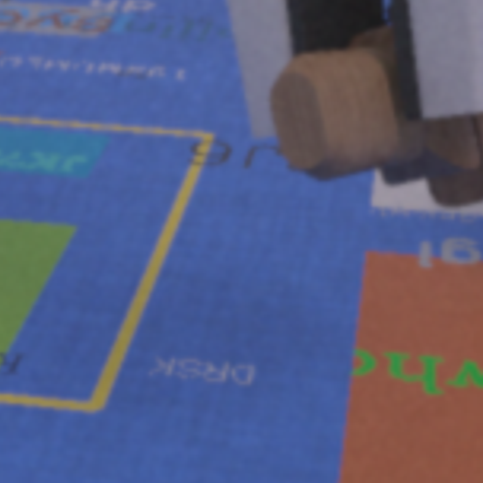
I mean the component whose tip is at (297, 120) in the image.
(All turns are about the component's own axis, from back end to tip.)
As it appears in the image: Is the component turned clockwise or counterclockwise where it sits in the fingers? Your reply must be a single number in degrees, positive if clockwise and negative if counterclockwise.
-6
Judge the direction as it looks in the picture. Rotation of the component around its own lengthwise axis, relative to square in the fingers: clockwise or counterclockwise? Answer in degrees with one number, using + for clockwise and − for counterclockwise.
-6
